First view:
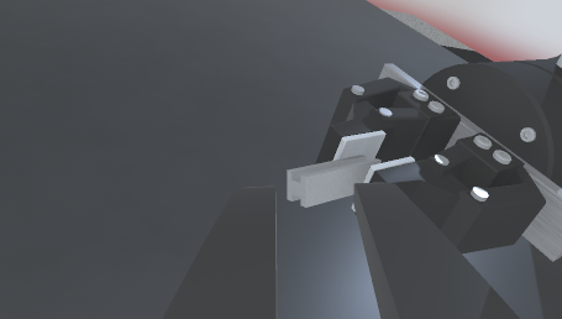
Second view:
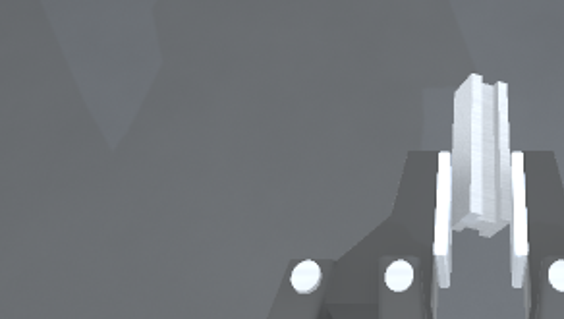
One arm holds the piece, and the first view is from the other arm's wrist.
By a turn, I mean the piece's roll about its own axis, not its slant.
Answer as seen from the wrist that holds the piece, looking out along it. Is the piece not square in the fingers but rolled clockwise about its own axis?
Yes
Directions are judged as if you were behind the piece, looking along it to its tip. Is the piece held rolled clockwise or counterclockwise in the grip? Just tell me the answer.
Clockwise
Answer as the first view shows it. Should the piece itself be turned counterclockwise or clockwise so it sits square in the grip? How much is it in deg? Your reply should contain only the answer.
Clockwise, 28 degrees
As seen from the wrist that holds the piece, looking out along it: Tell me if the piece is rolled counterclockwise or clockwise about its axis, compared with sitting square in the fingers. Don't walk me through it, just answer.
Clockwise
